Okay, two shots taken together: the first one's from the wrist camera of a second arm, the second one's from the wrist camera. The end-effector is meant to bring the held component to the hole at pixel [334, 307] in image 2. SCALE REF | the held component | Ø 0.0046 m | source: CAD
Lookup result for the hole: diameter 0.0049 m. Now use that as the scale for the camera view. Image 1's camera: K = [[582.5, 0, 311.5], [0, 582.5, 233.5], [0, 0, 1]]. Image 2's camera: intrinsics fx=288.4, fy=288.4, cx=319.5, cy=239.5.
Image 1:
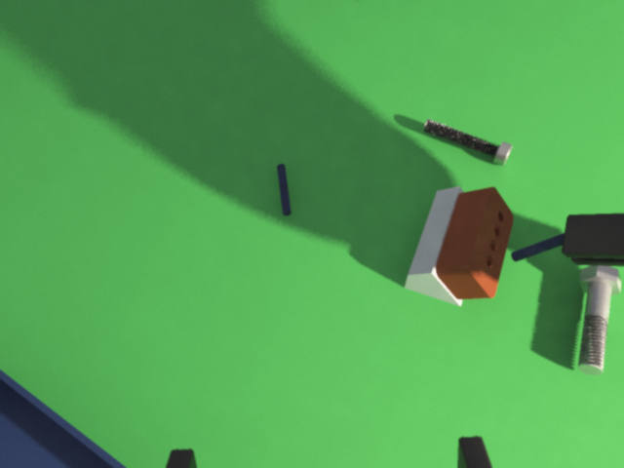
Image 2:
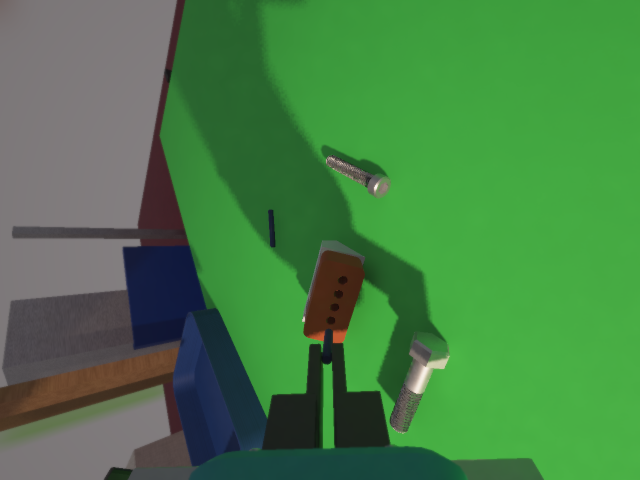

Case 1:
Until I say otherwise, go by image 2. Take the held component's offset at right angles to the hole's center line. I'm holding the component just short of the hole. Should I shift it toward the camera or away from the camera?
I should shift it toward the camera.
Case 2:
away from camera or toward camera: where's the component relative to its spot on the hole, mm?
away from camera, 8 mm
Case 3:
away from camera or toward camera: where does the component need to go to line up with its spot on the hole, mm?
toward camera, 8 mm
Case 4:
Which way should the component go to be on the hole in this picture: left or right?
right
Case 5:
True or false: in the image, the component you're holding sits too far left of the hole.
True
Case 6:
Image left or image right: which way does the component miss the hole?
Image left
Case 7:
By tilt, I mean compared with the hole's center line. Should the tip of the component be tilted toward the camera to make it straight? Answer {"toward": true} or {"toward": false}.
{"toward": true}
